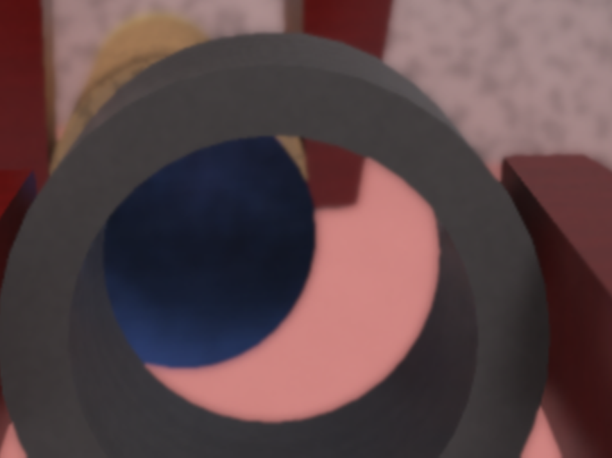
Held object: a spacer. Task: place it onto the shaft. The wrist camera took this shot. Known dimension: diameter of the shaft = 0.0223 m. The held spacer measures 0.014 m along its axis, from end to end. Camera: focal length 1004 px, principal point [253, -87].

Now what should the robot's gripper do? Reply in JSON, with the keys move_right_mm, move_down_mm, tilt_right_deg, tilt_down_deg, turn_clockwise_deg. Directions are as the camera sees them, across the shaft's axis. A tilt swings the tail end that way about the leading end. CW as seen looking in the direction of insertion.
{"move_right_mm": -5.5, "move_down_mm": 1.3, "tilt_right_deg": 7, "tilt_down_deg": -5, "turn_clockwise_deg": 0}
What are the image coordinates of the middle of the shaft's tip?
[189, 237]
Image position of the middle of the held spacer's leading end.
[270, 255]
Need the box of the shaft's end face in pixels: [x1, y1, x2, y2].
[59, 107, 316, 369]
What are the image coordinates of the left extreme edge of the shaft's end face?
[58, 241]
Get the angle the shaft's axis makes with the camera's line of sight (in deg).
15
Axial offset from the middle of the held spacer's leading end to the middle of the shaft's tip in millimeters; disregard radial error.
Hard to tell from nearly end-on: probably 3 to 14 mm. A side view would help.
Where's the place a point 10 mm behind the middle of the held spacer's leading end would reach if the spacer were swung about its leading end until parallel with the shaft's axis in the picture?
[290, 298]
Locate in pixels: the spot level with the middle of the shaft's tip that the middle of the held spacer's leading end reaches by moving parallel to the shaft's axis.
[253, 219]
